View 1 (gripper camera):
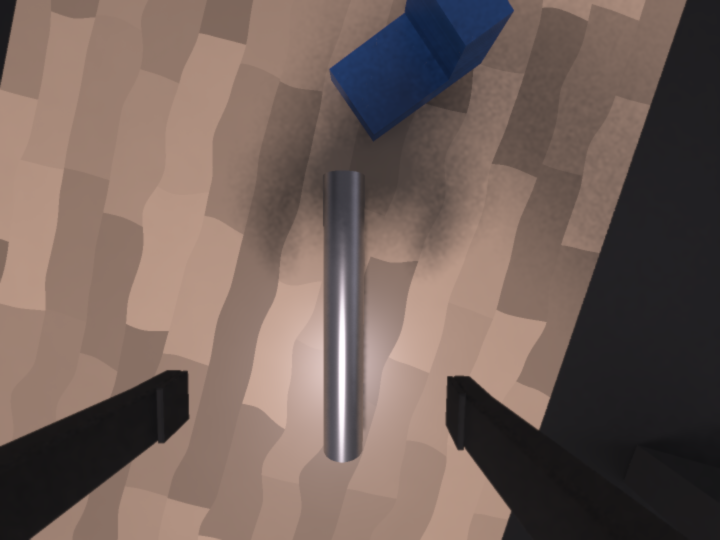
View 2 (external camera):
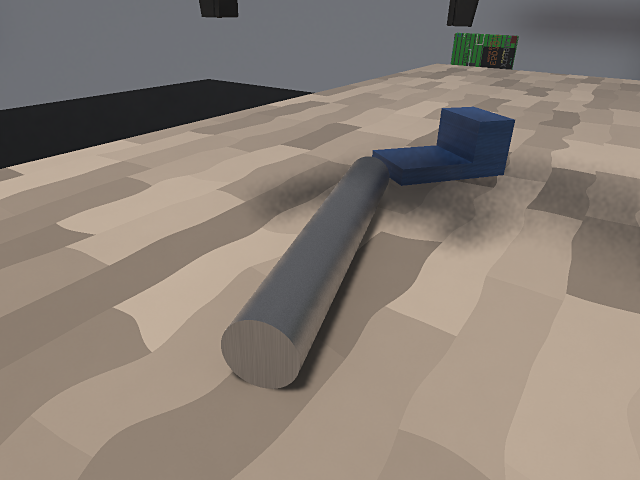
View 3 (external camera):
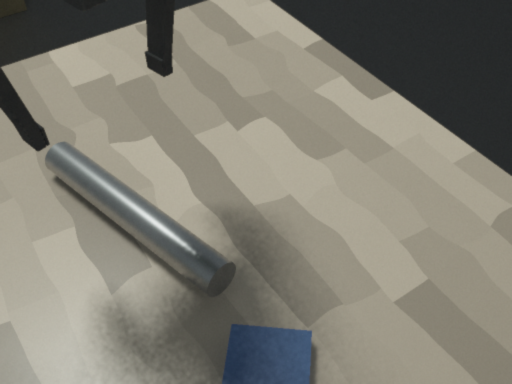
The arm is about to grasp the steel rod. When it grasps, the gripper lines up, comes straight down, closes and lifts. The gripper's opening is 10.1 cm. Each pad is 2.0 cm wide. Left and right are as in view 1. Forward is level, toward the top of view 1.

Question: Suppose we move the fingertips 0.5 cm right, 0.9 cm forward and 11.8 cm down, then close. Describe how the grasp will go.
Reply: It's held firmly, and lifts cleanly.

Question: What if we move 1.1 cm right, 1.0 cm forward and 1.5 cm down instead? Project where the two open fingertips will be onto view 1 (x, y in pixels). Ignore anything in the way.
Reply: [232, 356] and [460, 360]

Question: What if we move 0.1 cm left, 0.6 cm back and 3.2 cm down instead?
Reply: [226, 374] and [424, 378]

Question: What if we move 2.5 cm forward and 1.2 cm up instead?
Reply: [164, 343] and [457, 349]
